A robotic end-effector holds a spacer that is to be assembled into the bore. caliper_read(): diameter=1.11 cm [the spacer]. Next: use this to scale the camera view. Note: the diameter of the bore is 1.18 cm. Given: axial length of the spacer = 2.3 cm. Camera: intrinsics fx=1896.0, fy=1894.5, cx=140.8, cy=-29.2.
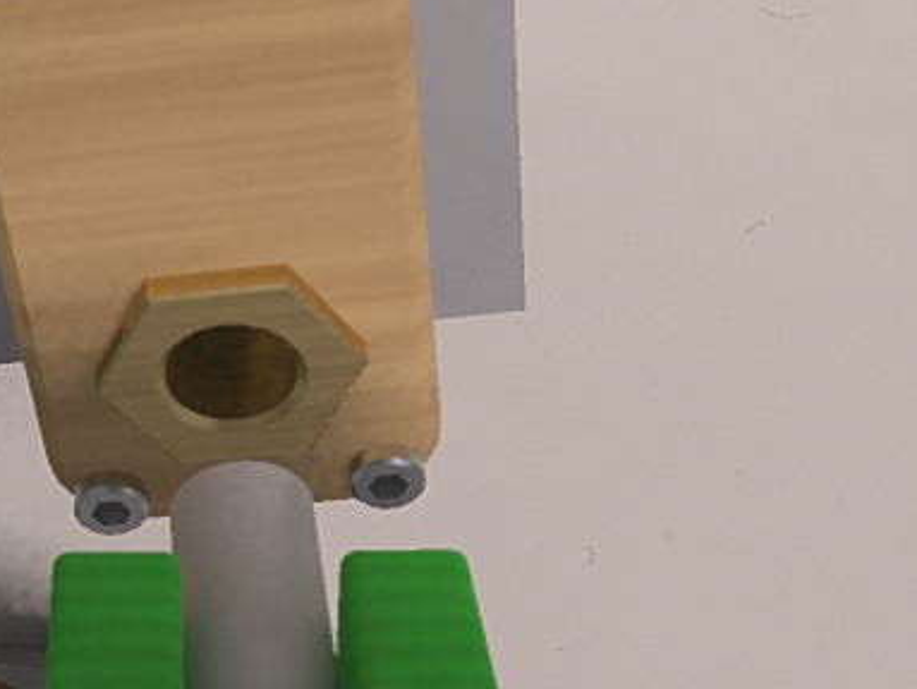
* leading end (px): [241, 510]
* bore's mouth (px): [231, 379]
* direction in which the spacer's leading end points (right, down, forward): [-0.04, -0.56, 0.83]
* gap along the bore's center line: 18.5 mm
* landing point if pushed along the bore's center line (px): [231, 337]
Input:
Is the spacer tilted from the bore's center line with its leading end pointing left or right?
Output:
left
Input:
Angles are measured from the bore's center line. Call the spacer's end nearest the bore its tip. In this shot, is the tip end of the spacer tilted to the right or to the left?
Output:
It's tilted to the left.
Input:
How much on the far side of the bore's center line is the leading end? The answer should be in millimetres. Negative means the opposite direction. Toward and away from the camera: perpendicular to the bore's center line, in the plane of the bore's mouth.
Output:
-5.1
